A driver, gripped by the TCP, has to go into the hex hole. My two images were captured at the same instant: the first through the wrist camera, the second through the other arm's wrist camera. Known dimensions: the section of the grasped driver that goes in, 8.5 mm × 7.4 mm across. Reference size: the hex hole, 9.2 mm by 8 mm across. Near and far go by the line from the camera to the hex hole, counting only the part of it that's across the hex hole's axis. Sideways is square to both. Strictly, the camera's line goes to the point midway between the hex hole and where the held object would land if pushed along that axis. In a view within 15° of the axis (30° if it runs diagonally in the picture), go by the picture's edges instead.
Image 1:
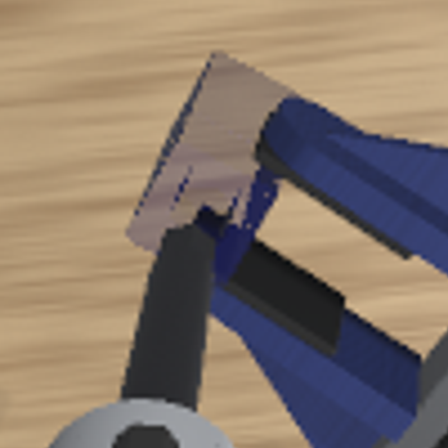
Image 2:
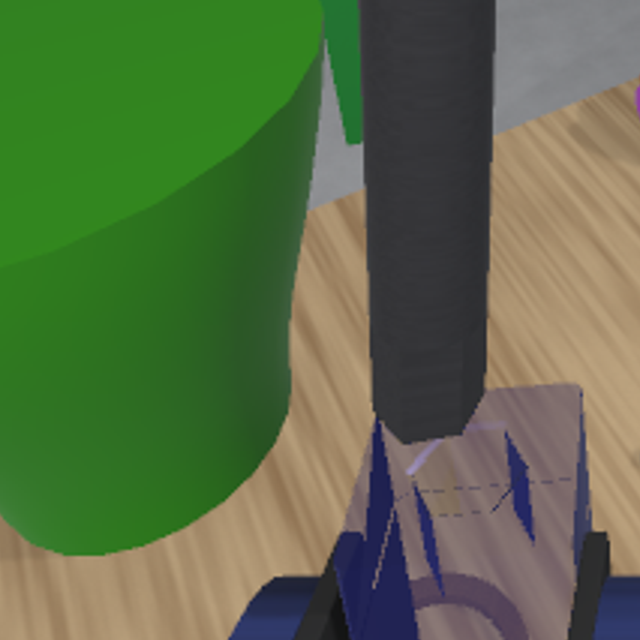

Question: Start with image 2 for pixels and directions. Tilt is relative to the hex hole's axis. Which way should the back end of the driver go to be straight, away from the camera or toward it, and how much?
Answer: Away from the camera, 4 degrees.

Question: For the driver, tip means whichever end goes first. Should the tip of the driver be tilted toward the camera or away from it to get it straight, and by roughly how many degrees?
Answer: Toward the camera, 4°

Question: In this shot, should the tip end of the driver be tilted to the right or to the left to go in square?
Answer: It should be tilted to the right.

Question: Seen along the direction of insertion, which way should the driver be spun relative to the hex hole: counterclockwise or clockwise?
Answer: It should be spun clockwise.

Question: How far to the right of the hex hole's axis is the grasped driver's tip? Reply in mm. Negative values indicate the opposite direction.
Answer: -2.3

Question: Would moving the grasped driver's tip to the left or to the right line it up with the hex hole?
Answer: Right

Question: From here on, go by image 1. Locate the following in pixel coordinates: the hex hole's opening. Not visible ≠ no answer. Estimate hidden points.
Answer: (201, 215)

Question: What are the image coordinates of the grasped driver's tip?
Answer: (186, 248)

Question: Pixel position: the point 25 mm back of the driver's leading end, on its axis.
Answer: (173, 321)

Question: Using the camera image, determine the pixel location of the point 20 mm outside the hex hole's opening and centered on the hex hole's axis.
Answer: (180, 279)

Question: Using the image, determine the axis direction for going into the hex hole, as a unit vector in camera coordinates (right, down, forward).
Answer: [-0.01, -0.34, 0.94]

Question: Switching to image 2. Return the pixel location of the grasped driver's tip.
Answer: (429, 406)

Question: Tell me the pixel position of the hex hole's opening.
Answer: (469, 466)

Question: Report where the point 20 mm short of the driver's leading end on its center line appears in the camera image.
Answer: (429, 199)

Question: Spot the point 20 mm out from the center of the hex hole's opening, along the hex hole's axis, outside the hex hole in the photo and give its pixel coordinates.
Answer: (441, 269)

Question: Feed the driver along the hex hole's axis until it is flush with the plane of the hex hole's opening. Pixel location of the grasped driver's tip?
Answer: (439, 468)

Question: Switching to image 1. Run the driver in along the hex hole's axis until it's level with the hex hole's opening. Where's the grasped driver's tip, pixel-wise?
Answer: (193, 228)

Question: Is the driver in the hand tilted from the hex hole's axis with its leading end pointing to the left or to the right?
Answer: Left

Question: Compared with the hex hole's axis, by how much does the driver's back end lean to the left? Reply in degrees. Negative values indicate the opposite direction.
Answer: -3
